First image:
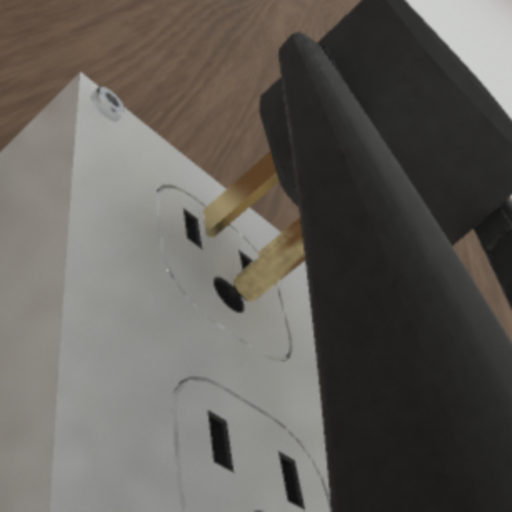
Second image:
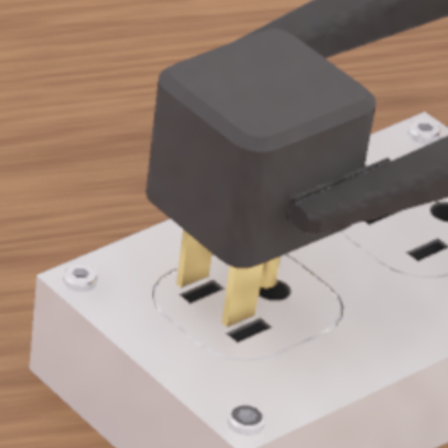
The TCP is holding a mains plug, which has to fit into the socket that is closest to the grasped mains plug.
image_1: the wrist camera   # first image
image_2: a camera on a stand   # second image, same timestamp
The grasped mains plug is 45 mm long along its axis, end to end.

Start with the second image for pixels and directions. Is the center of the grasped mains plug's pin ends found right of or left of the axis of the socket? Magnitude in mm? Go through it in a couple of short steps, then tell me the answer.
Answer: Tip at (237, 291), socket at (247, 300)
Gap along the axis ≈ 1.3 mm
Pushed straight in, it lands at (236, 297)
Its miss has a component of 10.9 px left
Scale that way ≈ 5.74 px/mm
Offset = 10.9 / 5.74 = 1.9 mm
Final answer: 1.9 mm left
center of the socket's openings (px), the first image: (224, 270)
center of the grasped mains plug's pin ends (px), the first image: (238, 266)
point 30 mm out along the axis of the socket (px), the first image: (374, 141)
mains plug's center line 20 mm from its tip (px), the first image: (335, 184)
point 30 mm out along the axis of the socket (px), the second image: (267, 164)
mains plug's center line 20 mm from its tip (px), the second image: (250, 202)
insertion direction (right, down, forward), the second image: [0.02, 0.79, 0.61]
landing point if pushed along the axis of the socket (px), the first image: (231, 271)
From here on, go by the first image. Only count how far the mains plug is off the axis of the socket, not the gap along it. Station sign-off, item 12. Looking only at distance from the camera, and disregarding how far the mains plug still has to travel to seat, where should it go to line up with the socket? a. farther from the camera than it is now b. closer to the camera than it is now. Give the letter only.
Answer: b
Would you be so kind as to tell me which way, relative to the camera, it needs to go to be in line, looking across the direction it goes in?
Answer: Toward the camera
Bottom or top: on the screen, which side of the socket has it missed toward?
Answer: bottom
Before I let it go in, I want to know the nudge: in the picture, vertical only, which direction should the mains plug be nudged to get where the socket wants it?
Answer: Up
